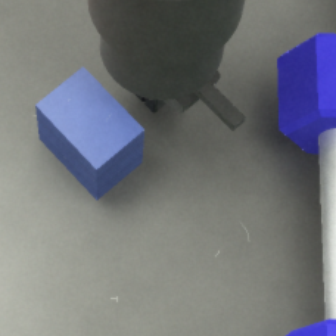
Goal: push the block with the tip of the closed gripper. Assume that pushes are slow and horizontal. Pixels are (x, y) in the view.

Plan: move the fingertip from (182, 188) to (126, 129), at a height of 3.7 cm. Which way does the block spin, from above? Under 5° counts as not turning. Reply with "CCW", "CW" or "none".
CCW
